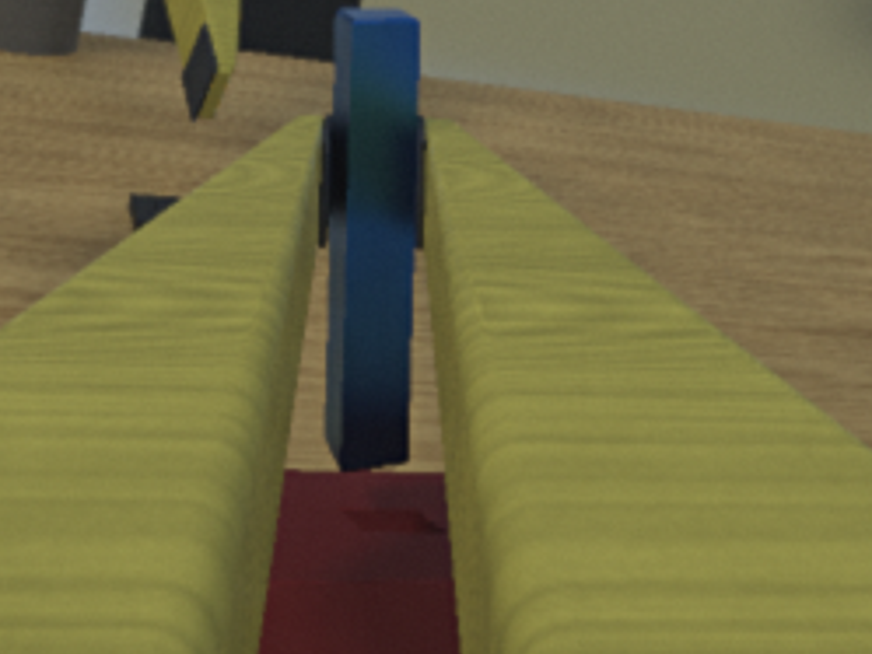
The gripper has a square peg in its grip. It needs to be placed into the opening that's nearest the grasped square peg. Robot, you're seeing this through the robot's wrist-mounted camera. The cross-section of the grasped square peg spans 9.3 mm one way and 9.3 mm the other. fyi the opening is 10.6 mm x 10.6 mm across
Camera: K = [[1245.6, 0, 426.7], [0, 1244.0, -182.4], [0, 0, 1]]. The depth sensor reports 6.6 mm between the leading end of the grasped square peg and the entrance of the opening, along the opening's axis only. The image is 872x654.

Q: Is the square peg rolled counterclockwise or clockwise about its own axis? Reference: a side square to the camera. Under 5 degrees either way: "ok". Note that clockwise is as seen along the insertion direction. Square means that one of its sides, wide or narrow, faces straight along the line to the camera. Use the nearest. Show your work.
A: Across its tip, its midline runs from (335, 457) to (394, 449)
Square to the camera, that would run from (334, 453) to (396, 454)
So it's rolled about 15° counterclockwise
Answer: Counterclockwise

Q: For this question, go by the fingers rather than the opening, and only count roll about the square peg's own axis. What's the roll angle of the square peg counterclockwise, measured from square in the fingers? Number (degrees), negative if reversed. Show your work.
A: Across its tip, its midline runs from (335, 457) to (394, 449)
Square in the fingers, that would run from (334, 453) to (396, 454)
So it's rolled about 15° counterclockwise
Answer: 15

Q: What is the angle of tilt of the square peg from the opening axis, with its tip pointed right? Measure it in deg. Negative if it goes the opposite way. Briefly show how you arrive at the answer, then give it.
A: Tip at (365, 453)
50 mm back along its center line: (375, 81)
If it were straight, that would be at (402, 75)
The difference has a component of 24.3 px left
At about 7.17 px/mm, that's 24.3 / 7.17 = 3.4 mm
Its tail end leans asin(3.4 / 50) = 4° that way, so its tip points right
Answer: 4

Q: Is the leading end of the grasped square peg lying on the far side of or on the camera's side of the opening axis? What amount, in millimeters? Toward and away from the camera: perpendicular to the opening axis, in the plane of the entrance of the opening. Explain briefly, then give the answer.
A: Tip at (365, 453), opening at (391, 519)
Gap along the axis ≈ 6.6 mm
Pushed straight in, it lands at (360, 508)
Its miss has a component of 8.6 px away from the camera
Scale that way ≈ 1.99 px/mm
Offset = 8.6 / 1.99 = 4.3 mm
Answer: Far side, 4.3 mm

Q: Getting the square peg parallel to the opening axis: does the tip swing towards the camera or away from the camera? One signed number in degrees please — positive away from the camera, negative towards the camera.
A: -16

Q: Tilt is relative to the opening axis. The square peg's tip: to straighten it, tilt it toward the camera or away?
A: Toward, by 16°.
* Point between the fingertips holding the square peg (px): (373, 163)
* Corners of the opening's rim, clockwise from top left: (340, 508), (415, 508), (444, 532), (365, 531)
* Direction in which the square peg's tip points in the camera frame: [-0.03, 1.00, 0.00]
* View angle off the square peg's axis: 63 degrees
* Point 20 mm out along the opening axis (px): (407, 353)
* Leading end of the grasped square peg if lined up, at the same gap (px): (396, 464)
